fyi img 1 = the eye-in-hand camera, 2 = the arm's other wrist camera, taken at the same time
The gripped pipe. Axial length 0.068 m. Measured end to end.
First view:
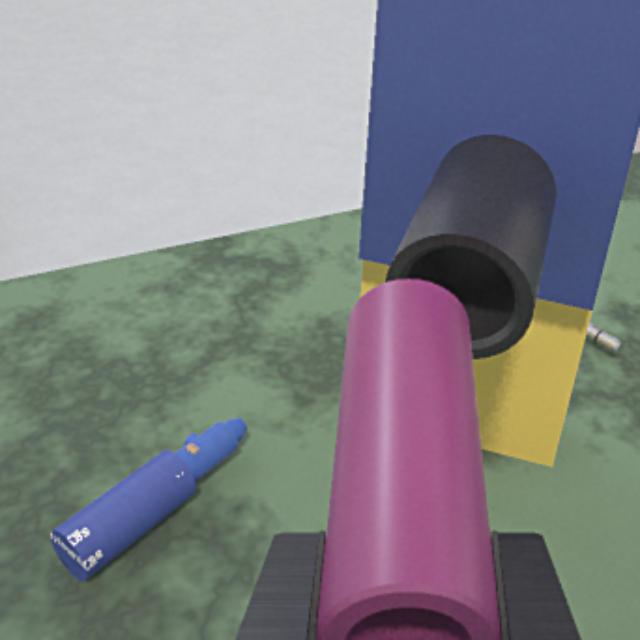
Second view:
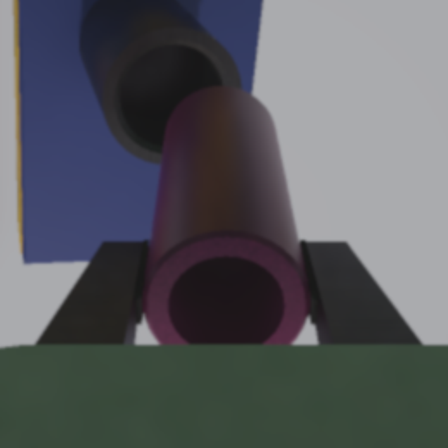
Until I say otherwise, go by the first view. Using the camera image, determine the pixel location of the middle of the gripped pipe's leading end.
(408, 329)
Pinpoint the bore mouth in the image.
(457, 299)
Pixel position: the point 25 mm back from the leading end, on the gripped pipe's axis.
(408, 417)
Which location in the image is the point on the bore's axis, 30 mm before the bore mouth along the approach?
(427, 388)
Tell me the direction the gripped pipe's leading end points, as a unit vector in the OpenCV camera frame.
[0.00, -0.49, 0.87]
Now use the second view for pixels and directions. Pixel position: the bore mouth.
(173, 98)
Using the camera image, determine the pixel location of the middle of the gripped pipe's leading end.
(220, 140)
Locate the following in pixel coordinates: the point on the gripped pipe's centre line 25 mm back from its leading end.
(222, 186)
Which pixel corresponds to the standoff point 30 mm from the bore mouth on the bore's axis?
(203, 144)
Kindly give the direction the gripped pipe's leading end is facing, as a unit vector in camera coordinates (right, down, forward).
[0.00, -0.47, 0.88]
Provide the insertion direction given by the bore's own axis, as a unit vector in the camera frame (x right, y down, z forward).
[-0.25, -0.46, 0.85]
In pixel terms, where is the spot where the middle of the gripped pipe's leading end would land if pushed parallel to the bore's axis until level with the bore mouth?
(201, 113)
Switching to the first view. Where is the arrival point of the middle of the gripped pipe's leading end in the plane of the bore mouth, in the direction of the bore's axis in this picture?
(428, 279)
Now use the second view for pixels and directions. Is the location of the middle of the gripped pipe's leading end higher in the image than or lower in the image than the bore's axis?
lower
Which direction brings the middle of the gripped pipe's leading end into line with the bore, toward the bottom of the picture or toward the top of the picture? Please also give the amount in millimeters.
4.2 mm up
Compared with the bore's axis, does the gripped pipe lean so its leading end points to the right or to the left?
right
